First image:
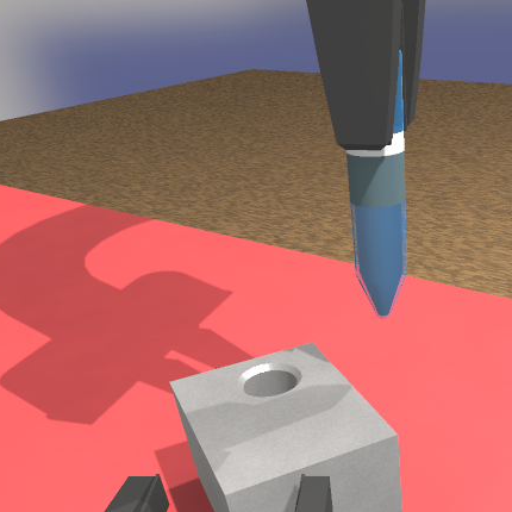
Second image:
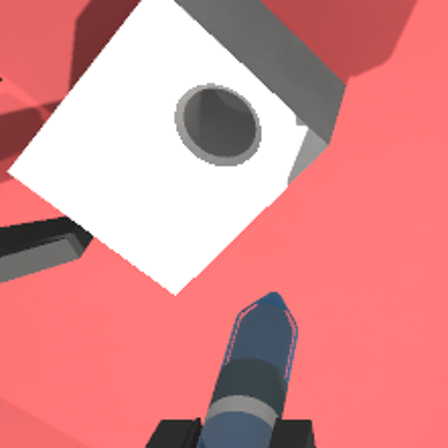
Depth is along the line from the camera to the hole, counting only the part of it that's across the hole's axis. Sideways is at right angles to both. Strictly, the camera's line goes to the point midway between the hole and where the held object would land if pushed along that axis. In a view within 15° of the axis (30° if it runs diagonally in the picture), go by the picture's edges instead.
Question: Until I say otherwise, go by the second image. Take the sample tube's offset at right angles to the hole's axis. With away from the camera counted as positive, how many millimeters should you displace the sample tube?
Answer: -24.4 mm
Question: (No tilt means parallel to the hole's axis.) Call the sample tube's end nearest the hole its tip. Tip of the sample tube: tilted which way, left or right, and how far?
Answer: 2° to the left
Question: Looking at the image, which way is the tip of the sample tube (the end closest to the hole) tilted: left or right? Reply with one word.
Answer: left
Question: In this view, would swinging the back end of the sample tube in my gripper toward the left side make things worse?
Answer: No
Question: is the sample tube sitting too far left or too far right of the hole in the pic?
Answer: too far right
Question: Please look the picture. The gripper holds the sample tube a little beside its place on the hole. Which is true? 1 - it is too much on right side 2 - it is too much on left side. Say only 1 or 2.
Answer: 1
